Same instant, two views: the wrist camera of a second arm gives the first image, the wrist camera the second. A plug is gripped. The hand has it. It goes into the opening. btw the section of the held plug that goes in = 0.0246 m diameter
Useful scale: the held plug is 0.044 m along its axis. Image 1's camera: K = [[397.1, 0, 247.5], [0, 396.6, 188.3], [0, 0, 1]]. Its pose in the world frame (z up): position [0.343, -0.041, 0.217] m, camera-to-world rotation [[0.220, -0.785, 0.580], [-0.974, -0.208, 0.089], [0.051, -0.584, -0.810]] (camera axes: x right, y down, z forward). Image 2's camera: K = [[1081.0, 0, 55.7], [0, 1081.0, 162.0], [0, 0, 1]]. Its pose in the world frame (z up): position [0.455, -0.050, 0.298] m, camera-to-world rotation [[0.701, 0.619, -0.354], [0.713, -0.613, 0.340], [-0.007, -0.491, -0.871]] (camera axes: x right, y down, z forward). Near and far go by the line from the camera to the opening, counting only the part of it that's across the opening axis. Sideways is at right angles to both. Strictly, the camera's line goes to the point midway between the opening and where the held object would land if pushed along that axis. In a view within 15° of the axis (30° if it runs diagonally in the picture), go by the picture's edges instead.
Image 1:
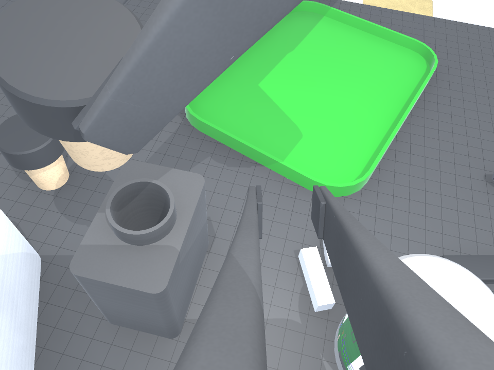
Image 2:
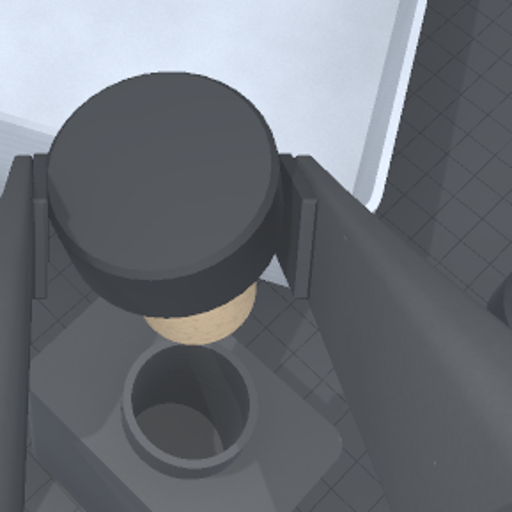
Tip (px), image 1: (102, 142)
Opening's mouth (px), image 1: (140, 205)
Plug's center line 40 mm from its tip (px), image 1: (73, 54)
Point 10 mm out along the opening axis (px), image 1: (136, 191)
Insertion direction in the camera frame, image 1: [-0.05, 0.58, 0.81]
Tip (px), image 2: (195, 288)
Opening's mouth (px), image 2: (190, 400)
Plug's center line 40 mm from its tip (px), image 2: (161, 181)
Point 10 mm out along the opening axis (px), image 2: (195, 385)
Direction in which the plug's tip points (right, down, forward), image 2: [0.23, 0.49, 0.84]
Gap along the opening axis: 46.1 mm
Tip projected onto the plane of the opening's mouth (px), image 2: (173, 371)
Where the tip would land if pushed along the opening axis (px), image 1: (129, 217)
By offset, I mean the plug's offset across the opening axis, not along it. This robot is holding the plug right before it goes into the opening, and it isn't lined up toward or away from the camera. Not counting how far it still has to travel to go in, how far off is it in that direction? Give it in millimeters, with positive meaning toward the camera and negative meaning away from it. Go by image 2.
-4.9 mm
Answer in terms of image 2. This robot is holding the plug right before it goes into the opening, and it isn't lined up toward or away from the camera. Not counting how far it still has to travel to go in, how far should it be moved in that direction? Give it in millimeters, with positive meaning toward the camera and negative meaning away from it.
+4.9 mm
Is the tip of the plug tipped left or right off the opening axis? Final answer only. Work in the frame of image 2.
Right
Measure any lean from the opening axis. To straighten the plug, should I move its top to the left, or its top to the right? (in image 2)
Top to the right
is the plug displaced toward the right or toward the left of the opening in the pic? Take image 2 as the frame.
toward the left
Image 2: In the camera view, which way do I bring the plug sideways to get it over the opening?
To the right
